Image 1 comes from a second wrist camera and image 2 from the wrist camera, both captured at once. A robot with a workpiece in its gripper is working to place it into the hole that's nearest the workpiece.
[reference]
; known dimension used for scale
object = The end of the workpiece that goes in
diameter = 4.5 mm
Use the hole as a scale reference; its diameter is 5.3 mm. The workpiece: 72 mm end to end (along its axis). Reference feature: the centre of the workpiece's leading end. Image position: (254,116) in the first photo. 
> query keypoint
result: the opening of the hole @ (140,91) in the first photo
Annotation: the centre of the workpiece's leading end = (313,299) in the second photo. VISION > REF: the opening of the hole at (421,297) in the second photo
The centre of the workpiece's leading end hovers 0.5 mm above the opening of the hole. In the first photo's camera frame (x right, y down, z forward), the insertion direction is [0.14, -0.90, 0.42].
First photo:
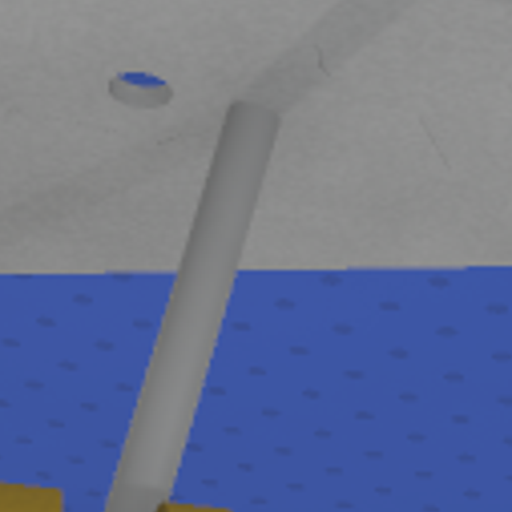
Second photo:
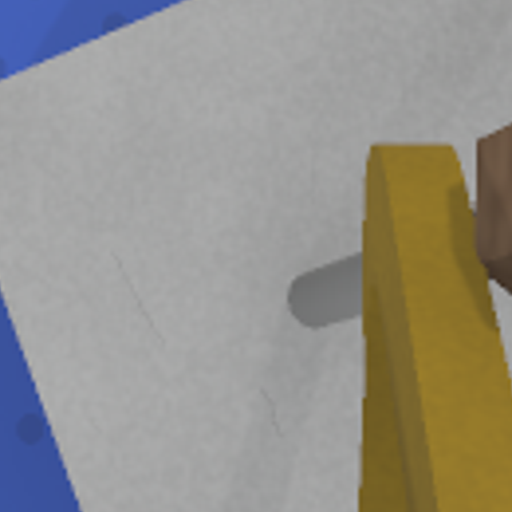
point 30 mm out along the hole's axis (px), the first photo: (89,428)
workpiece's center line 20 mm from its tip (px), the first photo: (186,338)
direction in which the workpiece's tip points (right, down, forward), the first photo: [0.29, -0.90, 0.32]
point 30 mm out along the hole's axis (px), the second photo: (495,311)
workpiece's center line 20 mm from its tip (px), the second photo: (382,277)
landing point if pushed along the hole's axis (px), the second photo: (312,299)
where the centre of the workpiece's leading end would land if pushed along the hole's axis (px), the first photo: (254,110)
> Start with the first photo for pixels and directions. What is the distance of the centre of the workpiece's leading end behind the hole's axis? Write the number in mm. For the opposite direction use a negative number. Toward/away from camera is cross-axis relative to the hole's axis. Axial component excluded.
0.6
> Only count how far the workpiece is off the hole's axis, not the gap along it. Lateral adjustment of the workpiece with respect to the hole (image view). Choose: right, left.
Left
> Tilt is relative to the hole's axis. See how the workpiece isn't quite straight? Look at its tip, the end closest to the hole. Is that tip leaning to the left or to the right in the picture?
Right
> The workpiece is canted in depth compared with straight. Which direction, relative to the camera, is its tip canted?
Toward the camera
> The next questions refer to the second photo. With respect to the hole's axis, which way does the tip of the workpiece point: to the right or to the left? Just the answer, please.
left
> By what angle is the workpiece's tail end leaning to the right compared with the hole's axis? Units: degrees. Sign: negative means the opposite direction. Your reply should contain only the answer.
8
